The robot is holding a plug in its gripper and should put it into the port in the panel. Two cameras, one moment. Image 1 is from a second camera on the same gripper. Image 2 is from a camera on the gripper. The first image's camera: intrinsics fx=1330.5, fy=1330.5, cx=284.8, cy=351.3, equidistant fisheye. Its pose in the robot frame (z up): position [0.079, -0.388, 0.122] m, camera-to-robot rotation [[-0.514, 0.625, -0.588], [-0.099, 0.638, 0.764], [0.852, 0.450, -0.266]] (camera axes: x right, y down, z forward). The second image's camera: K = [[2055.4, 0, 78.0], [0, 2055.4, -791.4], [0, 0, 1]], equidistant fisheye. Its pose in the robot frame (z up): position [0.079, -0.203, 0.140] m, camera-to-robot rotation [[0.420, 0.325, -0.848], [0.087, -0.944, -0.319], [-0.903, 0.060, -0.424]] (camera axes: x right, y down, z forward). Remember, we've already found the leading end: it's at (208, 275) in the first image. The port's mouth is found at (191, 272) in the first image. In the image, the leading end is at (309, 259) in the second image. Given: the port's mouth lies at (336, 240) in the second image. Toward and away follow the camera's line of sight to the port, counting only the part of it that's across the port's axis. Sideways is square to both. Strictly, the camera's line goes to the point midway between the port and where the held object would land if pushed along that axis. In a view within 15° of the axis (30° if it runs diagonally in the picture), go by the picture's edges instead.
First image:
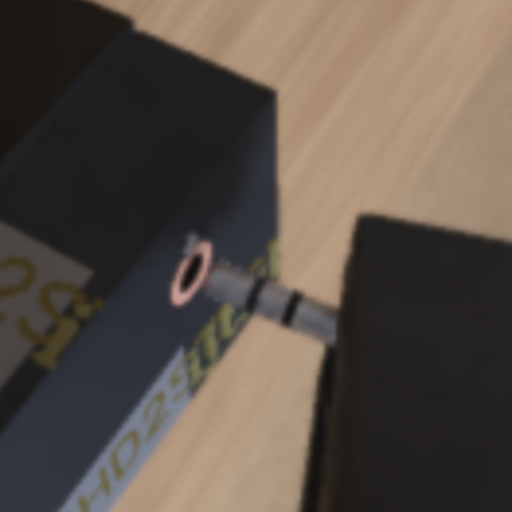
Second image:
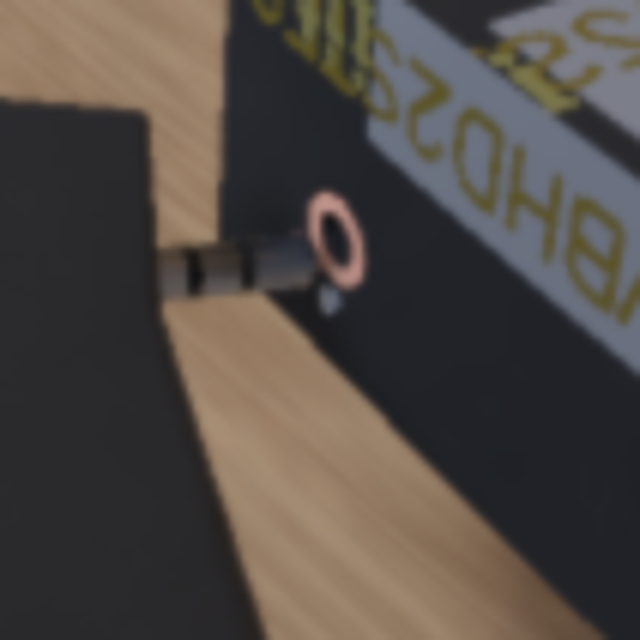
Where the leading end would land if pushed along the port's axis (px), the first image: (191, 266)
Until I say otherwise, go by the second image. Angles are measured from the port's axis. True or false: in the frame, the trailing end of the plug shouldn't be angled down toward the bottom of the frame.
False
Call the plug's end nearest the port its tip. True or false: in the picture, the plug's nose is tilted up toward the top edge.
False
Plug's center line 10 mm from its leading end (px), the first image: (311, 317)
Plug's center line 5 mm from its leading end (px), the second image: (234, 267)
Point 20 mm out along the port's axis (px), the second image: (45, 328)
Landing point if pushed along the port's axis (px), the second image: (334, 250)
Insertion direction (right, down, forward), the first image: [-0.85, -0.45, 0.27]
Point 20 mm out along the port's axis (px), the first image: (383, 373)
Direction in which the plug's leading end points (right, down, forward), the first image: [-0.92, -0.38, 0.09]
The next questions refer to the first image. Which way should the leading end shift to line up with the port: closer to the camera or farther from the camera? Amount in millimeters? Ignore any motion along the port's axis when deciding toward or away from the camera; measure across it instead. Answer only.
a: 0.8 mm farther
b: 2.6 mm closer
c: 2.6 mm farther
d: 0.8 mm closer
a
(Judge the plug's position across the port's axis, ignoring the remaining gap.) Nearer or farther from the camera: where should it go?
farther
